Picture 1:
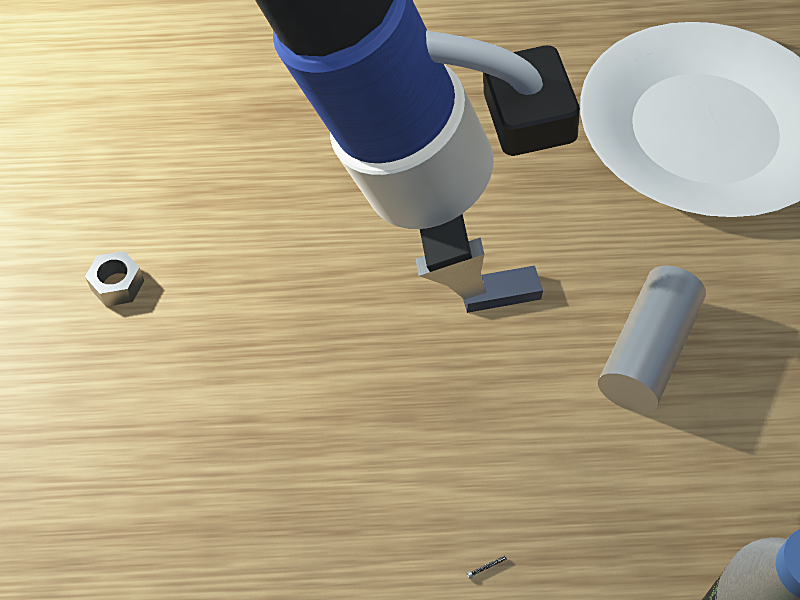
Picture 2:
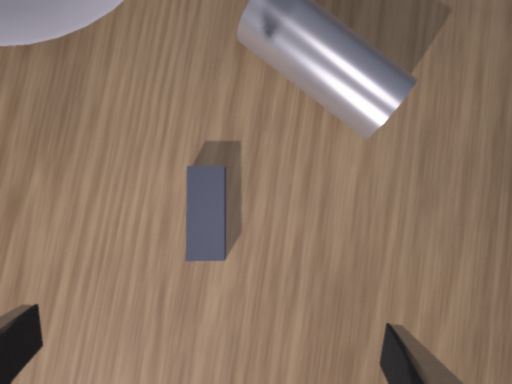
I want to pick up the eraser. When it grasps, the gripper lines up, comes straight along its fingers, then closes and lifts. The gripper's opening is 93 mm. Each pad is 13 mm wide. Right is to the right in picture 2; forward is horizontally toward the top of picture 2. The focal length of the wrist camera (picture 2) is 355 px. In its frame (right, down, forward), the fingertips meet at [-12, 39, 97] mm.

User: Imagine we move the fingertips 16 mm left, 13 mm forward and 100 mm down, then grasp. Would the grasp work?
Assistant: Yes.

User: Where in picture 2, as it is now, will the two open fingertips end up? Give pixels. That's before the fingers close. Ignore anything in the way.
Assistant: [121, 250] and [289, 259]

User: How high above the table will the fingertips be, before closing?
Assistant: 8 mm

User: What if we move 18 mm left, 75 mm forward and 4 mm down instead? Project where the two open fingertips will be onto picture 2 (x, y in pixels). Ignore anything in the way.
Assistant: [2, 64] and [309, 80]

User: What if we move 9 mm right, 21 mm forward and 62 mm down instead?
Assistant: [145, 238] and [350, 249]
